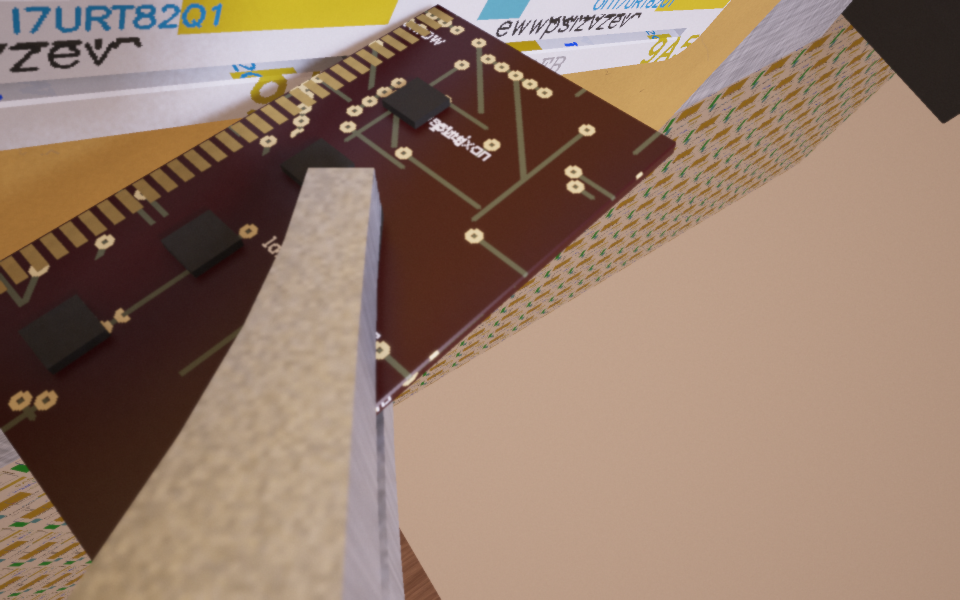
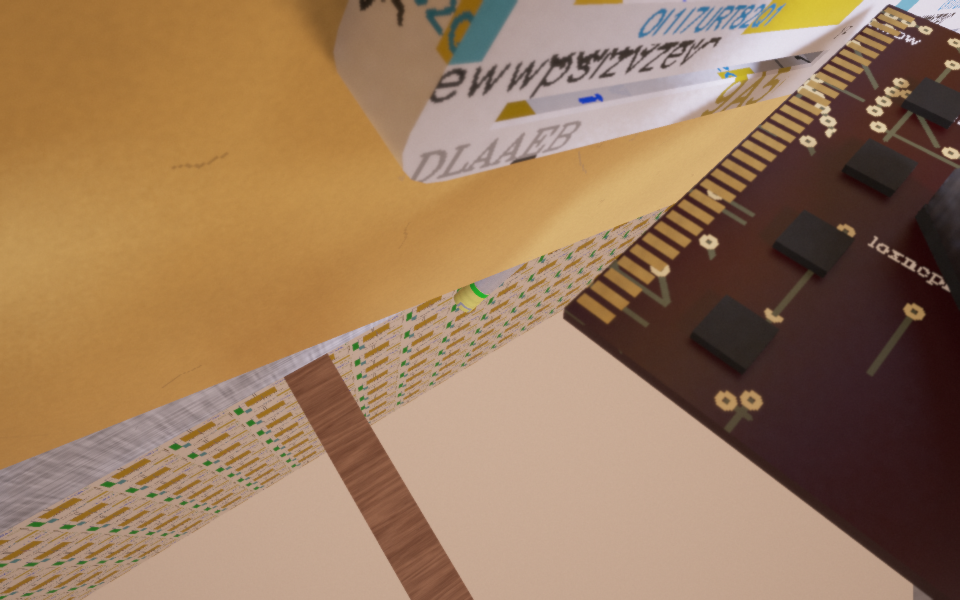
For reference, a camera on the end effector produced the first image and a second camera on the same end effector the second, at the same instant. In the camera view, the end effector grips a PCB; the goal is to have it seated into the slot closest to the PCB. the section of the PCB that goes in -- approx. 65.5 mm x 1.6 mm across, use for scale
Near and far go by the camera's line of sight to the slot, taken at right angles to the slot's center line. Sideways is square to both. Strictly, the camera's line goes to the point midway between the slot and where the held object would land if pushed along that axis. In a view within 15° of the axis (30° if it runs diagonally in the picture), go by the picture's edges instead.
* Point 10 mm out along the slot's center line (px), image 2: (761, 147)
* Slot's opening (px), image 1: (183, 79)
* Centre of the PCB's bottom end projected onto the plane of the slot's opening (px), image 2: (707, 80)

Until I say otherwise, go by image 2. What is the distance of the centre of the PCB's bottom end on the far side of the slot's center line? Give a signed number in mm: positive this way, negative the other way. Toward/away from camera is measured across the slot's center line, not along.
+1.2

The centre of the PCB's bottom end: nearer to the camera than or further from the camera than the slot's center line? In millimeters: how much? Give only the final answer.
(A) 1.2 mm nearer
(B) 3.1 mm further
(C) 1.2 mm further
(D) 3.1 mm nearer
C

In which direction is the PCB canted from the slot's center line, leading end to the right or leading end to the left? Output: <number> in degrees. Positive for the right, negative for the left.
-19.4

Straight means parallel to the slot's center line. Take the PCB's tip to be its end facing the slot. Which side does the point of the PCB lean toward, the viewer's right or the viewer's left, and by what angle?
The viewer's left, 19.4°
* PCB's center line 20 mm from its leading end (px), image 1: (340, 230)
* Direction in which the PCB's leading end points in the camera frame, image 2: [-0.72, -0.57, 0.39]
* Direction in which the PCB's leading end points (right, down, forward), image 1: [-0.72, -0.57, 0.39]
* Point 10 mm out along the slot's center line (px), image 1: (224, 147)
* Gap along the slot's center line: 8.0 mm
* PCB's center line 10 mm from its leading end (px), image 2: (835, 179)

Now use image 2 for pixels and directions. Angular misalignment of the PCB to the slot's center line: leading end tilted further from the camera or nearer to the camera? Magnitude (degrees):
2.7° further

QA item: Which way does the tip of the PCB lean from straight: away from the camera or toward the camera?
The tip leans 2.7° away from the camera.
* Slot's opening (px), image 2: (704, 79)

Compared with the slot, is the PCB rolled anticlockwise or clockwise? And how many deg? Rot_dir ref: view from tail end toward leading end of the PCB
20.5° anticlockwise

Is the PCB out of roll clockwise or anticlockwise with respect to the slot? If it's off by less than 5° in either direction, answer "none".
Anticlockwise
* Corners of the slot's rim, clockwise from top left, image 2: (512, 105), (824, 52), (811, 64), (498, 125)
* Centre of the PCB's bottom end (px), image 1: (225, 133)
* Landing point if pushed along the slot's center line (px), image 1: (192, 80)
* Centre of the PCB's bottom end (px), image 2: (751, 133)
